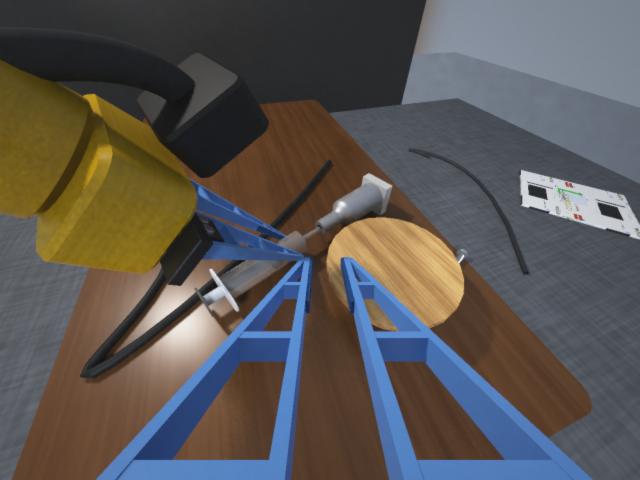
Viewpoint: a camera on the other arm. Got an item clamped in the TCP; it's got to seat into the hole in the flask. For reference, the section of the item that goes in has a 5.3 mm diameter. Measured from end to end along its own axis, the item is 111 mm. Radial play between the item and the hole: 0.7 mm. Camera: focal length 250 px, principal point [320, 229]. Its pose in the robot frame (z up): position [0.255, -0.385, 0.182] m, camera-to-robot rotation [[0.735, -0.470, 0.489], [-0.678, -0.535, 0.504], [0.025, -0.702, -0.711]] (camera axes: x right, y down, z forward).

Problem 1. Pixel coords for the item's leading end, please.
[319, 228]
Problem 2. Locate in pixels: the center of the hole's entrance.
[319, 227]
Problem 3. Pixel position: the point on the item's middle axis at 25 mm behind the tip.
[298, 242]
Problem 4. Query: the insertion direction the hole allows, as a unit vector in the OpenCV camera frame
[0.73, -0.47, 0.49]
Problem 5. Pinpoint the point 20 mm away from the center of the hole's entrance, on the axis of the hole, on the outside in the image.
[303, 238]
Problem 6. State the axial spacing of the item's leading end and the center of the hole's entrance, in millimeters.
0.2
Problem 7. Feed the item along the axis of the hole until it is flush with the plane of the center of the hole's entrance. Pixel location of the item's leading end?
[319, 228]
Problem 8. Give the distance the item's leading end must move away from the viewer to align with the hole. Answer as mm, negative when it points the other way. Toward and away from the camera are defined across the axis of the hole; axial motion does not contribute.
-1.0
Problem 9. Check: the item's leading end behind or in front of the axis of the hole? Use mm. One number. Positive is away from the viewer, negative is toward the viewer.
1.0
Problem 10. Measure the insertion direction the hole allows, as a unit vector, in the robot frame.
[1.00, 0.00, 0.00]
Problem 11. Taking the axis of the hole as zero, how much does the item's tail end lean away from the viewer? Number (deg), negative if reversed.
1
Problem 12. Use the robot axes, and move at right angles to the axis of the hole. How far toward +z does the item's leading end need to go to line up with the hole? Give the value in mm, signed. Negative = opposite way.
1.2
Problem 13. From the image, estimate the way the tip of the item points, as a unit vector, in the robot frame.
[1.00, -0.01, 0.01]
